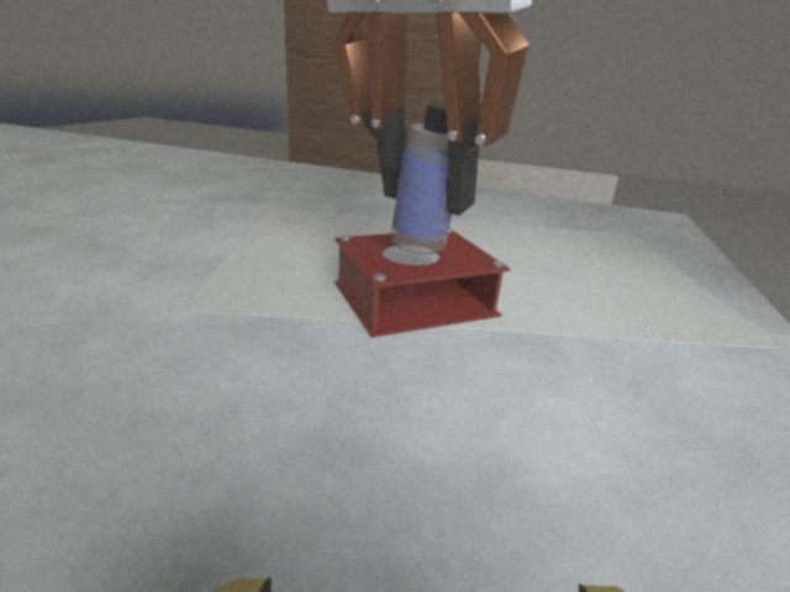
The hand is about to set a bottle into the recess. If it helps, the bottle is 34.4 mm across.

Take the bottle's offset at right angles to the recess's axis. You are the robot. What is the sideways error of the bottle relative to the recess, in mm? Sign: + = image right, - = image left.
+3 mm

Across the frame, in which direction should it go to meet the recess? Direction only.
left

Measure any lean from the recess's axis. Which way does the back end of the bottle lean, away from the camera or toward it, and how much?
Toward the camera, 3.3 degrees.

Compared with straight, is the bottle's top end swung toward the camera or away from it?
The top end is swung toward the camera.

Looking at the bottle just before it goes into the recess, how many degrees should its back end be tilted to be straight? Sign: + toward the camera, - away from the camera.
-3.3°

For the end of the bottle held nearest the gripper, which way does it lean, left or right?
right

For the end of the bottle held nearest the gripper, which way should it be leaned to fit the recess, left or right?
left

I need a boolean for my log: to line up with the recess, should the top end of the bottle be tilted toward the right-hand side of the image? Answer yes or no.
no
